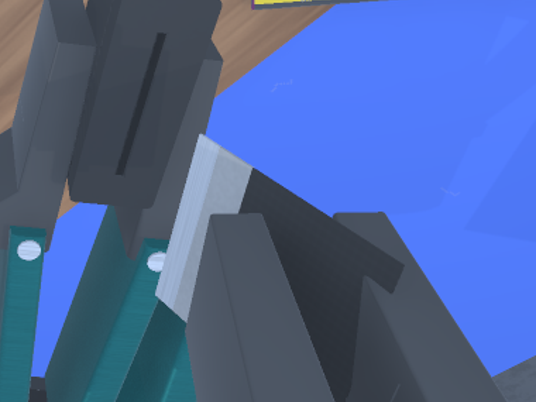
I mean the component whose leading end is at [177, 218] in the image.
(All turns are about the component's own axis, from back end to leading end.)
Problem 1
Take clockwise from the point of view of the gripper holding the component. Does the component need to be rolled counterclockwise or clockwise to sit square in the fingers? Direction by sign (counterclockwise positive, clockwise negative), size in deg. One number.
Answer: 9
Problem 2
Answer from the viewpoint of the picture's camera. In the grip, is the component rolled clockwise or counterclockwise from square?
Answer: Clockwise
